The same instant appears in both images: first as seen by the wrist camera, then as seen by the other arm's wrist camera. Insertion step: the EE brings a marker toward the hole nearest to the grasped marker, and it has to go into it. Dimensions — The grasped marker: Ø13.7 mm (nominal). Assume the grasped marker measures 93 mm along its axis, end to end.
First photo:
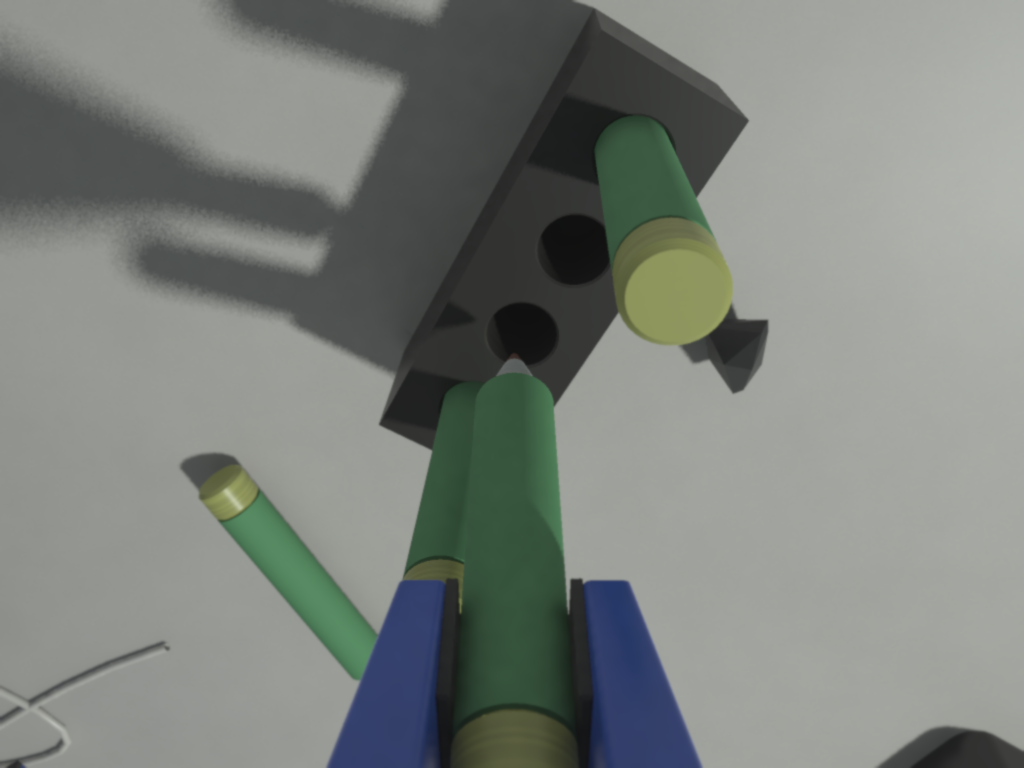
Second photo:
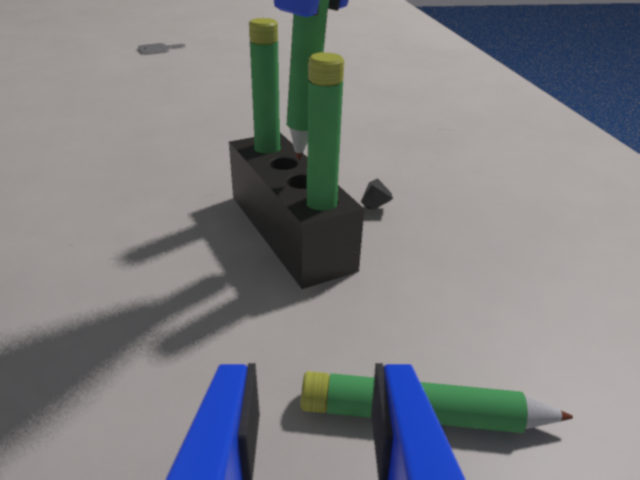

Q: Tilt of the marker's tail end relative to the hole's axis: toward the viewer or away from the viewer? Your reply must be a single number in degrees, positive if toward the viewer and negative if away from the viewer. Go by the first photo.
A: -3
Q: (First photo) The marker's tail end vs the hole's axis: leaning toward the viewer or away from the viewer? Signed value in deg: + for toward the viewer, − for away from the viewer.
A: -3
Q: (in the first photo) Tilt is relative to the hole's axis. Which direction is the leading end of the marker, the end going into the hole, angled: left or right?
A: left
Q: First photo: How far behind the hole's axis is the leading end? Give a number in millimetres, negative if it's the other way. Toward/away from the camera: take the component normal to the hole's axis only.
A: -1.0
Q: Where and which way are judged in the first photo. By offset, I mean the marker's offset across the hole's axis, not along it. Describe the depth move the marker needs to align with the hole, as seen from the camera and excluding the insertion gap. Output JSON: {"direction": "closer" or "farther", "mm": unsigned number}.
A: {"direction": "farther", "mm": 1.0}
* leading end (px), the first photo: (514, 356)
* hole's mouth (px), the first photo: (521, 335)
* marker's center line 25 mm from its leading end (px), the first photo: (514, 432)
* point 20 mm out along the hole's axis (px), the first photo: (517, 383)
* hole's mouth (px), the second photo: (301, 181)
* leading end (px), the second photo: (298, 159)
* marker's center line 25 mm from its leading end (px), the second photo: (302, 107)
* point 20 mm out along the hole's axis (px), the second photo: (301, 142)
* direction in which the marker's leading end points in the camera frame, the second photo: [-0.09, 0.82, 0.57]
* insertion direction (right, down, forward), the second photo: [-0.02, 0.82, 0.58]
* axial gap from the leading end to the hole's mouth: 11.4 mm
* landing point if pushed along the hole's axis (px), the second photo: (298, 181)
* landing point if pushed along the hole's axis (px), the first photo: (516, 330)
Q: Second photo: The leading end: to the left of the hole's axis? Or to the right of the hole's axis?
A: left
